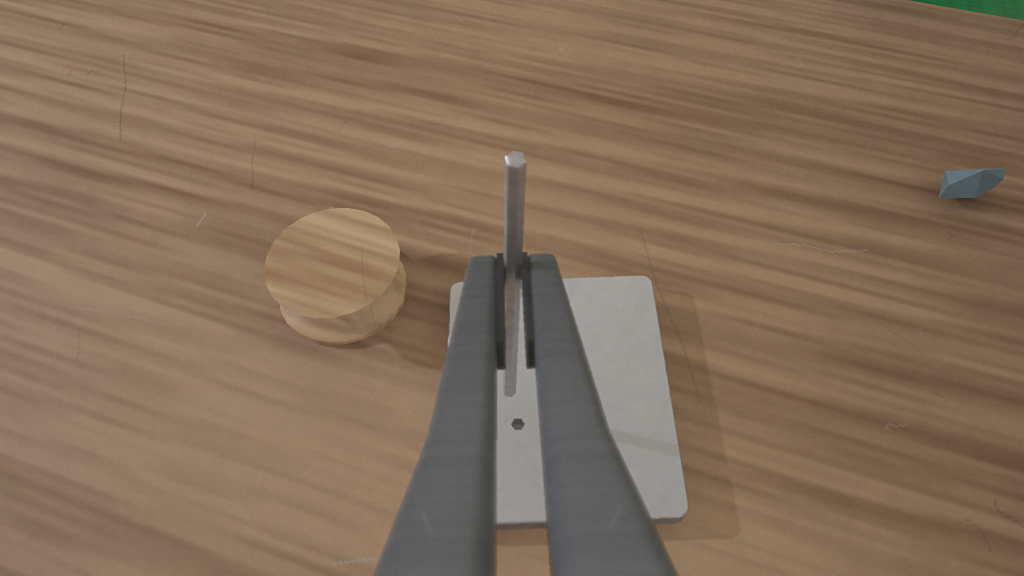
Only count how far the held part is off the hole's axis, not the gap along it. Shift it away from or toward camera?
Toward

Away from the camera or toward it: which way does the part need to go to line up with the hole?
toward

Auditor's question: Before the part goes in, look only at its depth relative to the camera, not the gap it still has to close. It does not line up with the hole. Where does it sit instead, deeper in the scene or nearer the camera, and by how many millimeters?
Deeper in the scene, 3.6 mm

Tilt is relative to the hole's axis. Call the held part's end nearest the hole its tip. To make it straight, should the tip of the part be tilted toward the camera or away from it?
The tip should be tilted 1.6° toward the camera.

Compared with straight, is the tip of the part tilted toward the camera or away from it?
The tip is tilted 1.6° away from the camera.

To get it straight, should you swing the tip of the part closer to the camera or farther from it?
closer

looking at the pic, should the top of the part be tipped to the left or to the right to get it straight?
left

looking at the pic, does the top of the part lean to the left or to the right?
right

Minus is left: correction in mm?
1.7 mm

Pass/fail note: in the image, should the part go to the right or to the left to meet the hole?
To the right

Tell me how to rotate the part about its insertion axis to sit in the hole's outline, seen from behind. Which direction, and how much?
Counterclockwise, 17.3 degrees
